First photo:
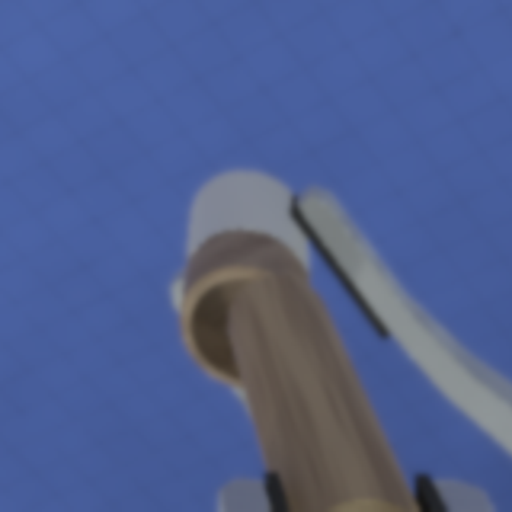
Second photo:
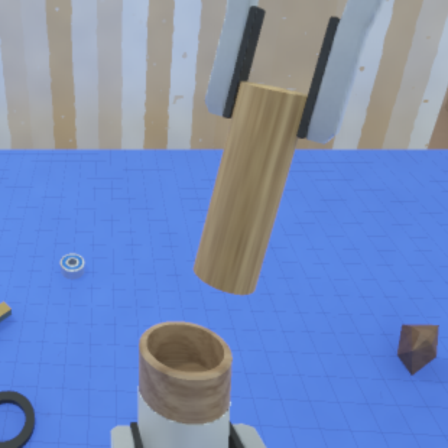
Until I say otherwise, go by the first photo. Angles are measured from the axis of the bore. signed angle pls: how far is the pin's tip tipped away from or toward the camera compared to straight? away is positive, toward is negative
+6°
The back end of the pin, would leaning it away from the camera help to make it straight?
Yes
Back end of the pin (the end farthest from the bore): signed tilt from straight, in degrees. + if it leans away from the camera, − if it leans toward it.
-6°
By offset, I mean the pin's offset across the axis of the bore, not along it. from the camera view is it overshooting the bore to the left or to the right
to the right
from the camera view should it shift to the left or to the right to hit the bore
to the left
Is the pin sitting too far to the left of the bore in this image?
No
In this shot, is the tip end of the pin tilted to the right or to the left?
It's tilted to the left.
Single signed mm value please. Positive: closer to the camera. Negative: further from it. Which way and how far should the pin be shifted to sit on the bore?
-8
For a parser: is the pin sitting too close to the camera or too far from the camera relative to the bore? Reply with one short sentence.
It is too close to the camera.
